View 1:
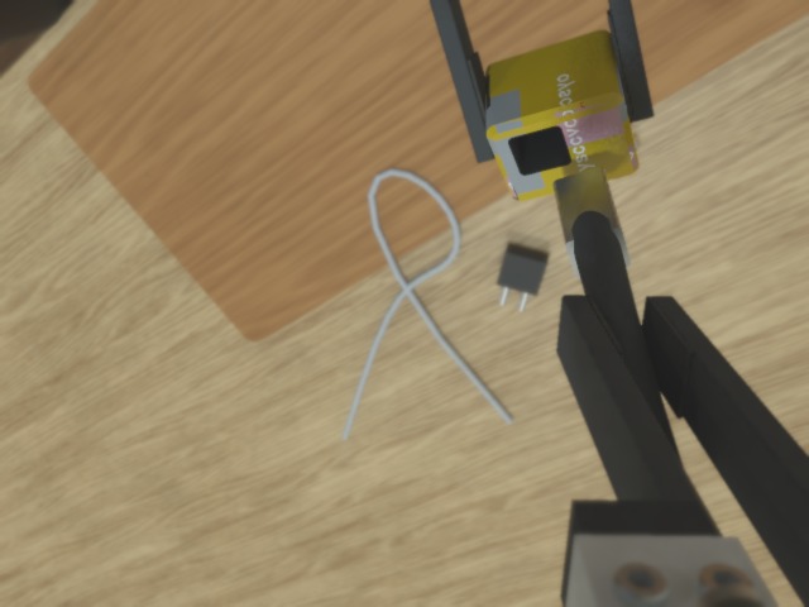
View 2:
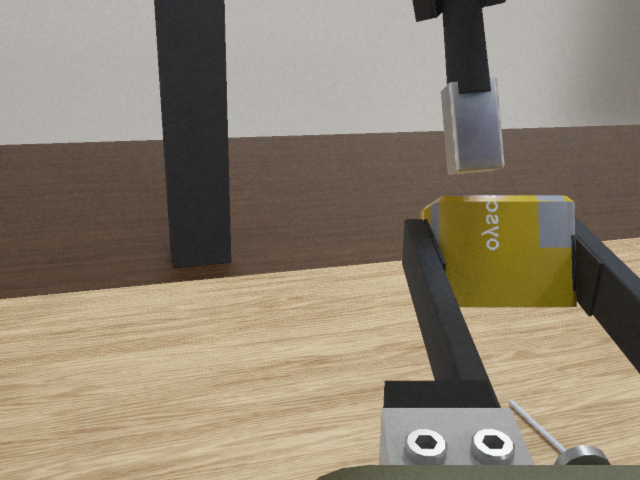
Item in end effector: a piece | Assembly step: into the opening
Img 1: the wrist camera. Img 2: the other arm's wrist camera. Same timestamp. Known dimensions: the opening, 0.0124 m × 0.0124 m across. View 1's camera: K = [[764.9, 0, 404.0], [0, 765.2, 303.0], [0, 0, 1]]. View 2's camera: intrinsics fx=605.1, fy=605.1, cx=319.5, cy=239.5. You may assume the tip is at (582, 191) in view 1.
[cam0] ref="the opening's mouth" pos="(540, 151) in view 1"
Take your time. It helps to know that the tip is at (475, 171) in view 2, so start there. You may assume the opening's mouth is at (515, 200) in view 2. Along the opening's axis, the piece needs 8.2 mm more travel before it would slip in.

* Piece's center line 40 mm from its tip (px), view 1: (615, 320)
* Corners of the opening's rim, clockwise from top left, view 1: (506, 139), (560, 124), (573, 163), (521, 176)
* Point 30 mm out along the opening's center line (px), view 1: (547, 250)
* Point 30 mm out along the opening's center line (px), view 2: (513, 75)
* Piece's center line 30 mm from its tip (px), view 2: (464, 50)
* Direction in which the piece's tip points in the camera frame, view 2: [0.09, 0.99, 0.04]
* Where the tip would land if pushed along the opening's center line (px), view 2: (475, 204)
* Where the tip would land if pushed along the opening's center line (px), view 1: (579, 166)
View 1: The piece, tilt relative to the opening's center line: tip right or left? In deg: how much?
Left, 4°
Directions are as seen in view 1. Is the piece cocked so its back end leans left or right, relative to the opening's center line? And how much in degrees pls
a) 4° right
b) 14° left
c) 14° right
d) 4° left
a
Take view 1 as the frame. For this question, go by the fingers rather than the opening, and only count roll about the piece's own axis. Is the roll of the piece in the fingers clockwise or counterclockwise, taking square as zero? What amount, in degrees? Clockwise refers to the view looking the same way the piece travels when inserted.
Counterclockwise, 23°
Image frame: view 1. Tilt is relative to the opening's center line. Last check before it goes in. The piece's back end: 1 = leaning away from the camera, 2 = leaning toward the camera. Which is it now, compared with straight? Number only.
2
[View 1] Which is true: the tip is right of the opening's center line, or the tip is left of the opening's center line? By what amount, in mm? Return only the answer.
Right, 9 mm
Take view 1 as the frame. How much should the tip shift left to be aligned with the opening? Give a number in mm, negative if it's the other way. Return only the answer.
9
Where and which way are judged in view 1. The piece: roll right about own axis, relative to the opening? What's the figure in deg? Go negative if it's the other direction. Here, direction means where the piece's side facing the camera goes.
1
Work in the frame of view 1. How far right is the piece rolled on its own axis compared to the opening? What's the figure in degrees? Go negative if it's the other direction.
1
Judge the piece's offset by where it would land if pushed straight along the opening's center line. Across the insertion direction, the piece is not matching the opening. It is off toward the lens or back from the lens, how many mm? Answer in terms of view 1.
Back from the lens, 6 mm.
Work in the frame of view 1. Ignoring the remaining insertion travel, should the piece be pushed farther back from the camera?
No.
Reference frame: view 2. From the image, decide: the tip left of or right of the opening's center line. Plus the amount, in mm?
Left, 9 mm
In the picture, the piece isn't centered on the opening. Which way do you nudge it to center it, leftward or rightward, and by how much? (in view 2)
Rightward, 9 mm
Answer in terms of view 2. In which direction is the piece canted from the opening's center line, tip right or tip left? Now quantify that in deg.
Right, 4°
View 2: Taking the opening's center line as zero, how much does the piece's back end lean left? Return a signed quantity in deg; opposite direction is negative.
4
